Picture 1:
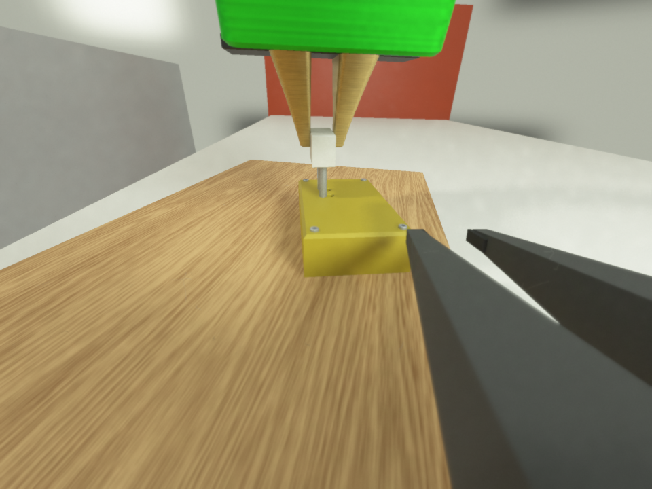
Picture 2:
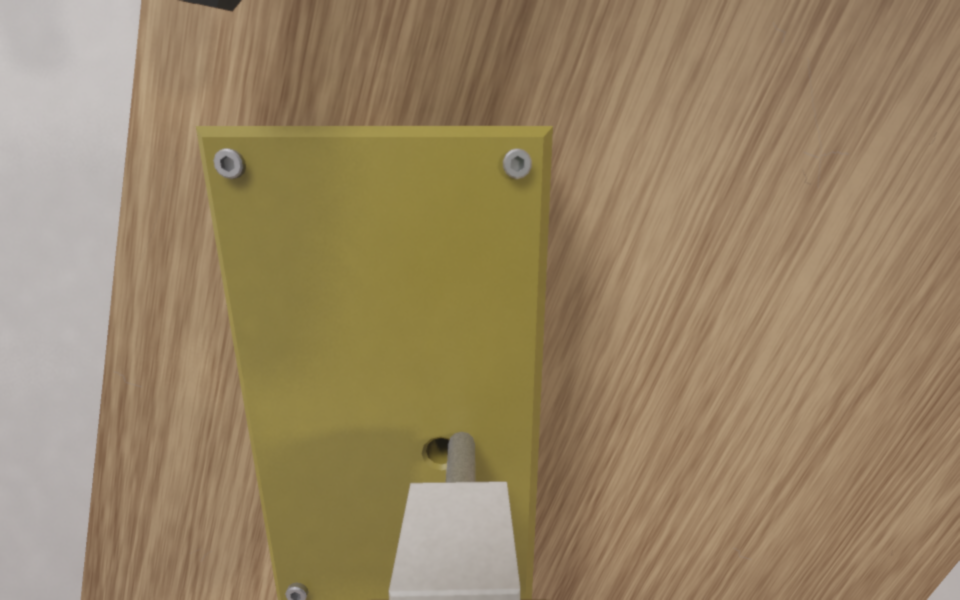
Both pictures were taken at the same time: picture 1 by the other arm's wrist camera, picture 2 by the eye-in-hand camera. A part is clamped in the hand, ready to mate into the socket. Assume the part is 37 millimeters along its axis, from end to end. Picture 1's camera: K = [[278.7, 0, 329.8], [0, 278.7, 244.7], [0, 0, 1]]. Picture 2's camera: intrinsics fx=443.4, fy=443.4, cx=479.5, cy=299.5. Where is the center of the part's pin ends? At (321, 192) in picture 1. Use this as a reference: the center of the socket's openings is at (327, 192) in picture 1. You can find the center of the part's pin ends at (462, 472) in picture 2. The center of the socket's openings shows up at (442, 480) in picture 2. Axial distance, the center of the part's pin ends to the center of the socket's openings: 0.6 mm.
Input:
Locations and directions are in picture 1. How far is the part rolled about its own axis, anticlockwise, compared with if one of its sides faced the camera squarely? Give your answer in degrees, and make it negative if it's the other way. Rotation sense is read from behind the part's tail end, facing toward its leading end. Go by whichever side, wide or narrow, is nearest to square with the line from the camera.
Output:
+5
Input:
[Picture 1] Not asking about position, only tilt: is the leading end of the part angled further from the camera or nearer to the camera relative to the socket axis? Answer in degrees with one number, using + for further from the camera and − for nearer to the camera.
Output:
+3
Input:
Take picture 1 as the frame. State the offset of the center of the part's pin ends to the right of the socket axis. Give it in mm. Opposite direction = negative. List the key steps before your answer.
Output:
Leading end at (321, 192), socket at (327, 192)
Gap along the axis ≈ 0.6 mm
Pushed straight in, it lands at (321, 193)
Its miss has a component of 5.5 px to the left
Scale that way ≈ 1.53 px/mm
Offset = 5.5 / 1.53 = 3.6 mm
Answer: -3.6
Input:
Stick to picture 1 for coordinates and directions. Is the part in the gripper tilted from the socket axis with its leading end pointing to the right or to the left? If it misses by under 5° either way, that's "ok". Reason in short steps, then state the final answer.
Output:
Leading end at (321, 192)
30 mm back along its center line: (321, 144)
If it were straight, that would be at (322, 143)
The difference has a component of 0.8 px to the left
At about 1.69 px/mm, that's 0.8 / 1.69 = 0.5 mm
Its tail end leans asin(0.5 / 30) = 1° that way, so its leading end points to the right
Answer: ok
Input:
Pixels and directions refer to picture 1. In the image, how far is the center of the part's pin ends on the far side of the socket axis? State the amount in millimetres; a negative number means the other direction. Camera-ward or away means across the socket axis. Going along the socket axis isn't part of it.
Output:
-2.8
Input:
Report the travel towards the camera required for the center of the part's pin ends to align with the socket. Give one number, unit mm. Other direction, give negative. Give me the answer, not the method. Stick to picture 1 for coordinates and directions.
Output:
-2.8
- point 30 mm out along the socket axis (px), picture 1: (328, 144)
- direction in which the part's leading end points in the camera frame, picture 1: [-0.01, 0.85, 0.53]
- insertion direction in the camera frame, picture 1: [-0.03, 0.88, 0.48]
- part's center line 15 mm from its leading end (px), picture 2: (460, 532)
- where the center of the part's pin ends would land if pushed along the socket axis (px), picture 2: (462, 470)
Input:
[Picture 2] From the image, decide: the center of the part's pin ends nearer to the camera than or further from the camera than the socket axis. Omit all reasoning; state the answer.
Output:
nearer
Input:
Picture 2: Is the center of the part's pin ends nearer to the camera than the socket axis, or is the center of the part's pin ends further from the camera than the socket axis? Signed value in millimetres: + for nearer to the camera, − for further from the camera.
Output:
+2.7
